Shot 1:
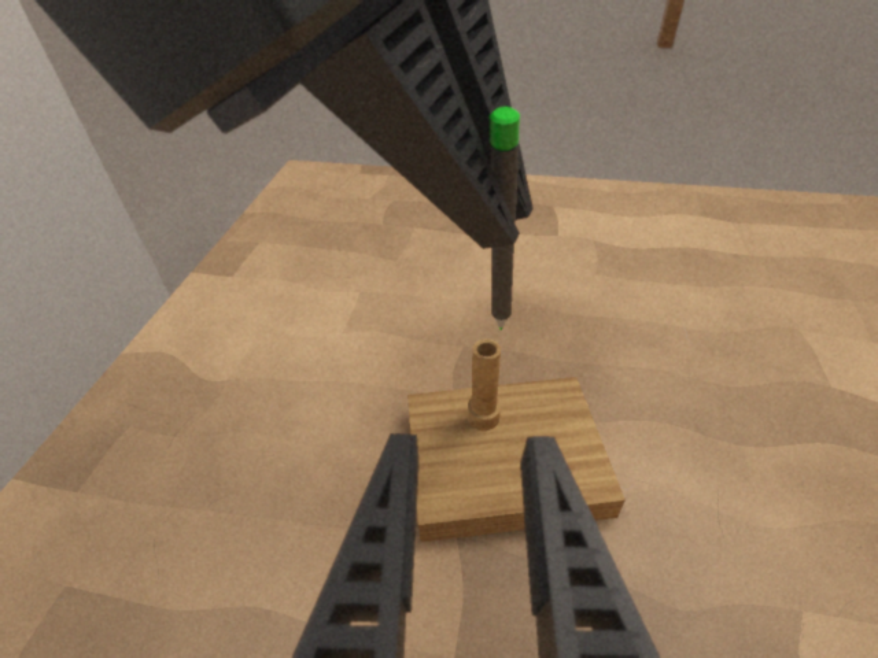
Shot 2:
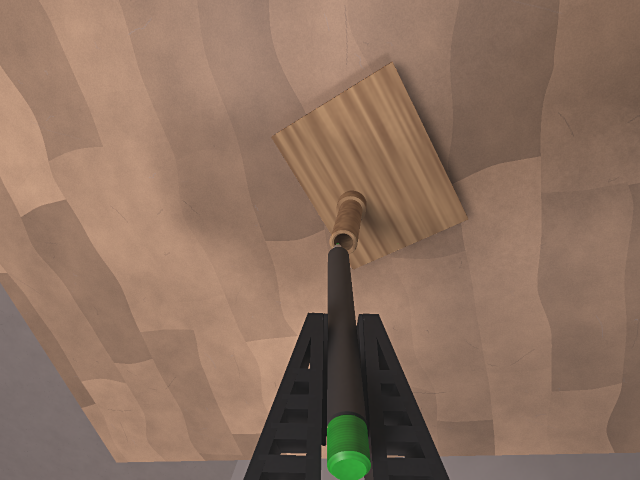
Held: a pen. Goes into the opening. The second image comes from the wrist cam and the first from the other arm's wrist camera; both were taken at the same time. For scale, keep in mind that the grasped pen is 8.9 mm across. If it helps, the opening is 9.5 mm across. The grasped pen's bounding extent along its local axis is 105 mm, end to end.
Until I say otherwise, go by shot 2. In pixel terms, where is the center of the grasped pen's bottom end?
(337, 243)
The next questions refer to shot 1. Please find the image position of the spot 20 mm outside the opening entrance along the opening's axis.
(488, 317)
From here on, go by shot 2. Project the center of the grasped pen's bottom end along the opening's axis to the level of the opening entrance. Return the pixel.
(340, 231)
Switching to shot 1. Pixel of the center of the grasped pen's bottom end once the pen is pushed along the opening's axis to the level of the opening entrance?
(499, 350)
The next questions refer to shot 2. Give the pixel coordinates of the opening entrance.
(343, 243)
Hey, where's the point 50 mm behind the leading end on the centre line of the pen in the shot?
(341, 309)
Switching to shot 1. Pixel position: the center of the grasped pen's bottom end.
(501, 329)
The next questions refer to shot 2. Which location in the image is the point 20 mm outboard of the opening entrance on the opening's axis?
(338, 262)
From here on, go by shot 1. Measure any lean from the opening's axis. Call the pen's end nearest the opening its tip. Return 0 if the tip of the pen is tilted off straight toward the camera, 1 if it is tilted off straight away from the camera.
1
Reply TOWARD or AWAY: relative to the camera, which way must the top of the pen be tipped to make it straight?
AWAY
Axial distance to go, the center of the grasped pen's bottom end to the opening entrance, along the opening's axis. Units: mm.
14 mm
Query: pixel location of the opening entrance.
(486, 348)
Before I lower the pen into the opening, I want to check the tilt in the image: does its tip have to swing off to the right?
No
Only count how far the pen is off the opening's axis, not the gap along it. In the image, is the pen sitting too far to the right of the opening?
Yes
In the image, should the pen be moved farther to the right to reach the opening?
No
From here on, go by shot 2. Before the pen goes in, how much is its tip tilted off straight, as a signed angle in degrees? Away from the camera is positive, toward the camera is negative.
+2°
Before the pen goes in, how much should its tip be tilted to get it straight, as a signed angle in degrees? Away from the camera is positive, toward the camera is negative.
-2°
